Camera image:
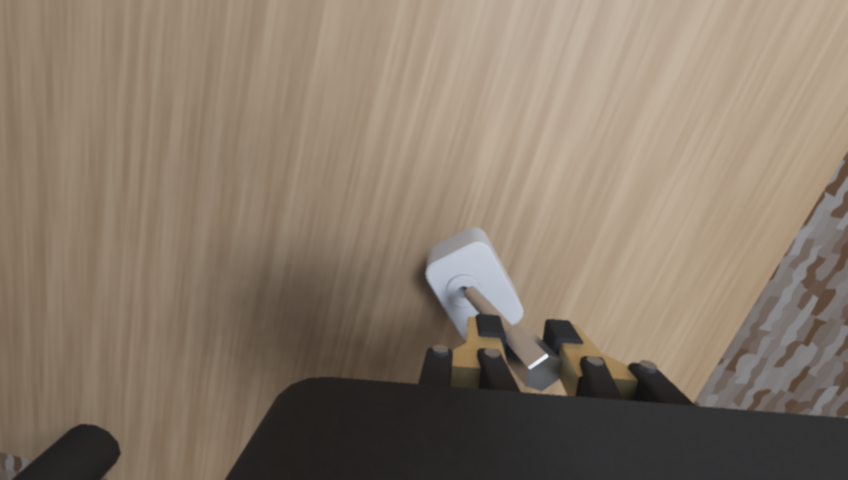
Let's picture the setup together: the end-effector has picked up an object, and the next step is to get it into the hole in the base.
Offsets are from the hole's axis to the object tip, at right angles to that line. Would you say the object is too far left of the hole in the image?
No

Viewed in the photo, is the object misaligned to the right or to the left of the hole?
Right

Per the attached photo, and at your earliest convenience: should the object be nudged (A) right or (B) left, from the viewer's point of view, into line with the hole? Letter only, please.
B

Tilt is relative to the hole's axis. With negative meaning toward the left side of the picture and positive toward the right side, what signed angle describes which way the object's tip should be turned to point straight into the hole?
+20°

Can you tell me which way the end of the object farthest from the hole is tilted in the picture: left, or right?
Right

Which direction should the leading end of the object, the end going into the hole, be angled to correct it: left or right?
right

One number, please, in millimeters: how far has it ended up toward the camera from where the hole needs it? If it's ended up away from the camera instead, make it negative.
+11 mm

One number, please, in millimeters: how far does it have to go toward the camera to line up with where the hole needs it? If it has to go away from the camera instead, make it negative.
-11 mm

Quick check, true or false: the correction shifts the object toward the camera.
False

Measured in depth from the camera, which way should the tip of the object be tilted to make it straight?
Away from the camera
